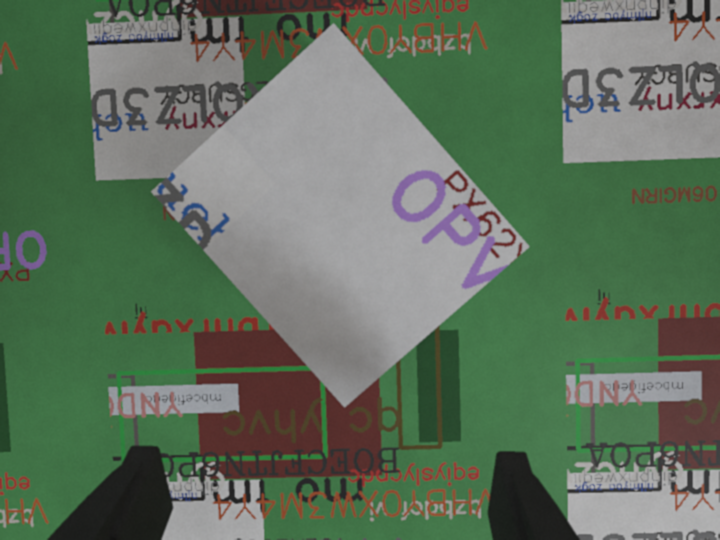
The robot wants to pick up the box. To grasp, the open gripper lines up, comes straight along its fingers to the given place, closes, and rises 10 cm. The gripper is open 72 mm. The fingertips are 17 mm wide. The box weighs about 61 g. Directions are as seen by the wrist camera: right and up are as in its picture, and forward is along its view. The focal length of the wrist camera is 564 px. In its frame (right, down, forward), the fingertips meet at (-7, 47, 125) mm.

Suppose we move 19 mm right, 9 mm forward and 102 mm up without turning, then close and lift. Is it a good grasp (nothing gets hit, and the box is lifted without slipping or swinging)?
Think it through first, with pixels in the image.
Open fingertips: (258, 37) and (561, 36)
Their height above the table: 61 mm
Way in: clear.
Between the pads: nothing. They close 13 mm short of it.
Answer: No.
